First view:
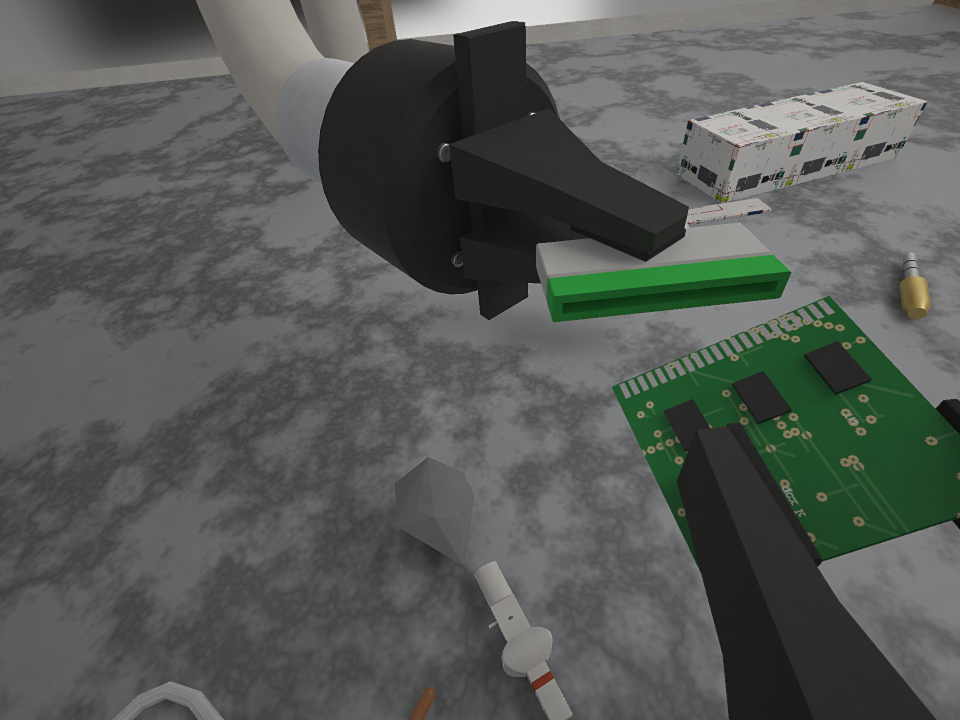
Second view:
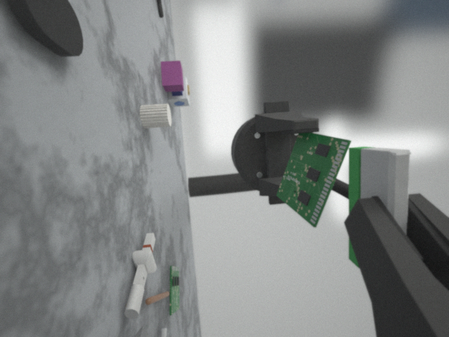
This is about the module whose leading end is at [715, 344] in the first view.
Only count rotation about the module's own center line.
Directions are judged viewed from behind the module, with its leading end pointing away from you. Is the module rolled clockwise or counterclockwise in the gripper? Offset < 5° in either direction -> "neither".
Counterclockwise
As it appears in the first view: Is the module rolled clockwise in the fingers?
No
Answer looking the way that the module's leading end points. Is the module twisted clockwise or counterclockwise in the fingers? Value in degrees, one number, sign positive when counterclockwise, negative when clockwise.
20
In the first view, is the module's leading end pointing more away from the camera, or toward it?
Away
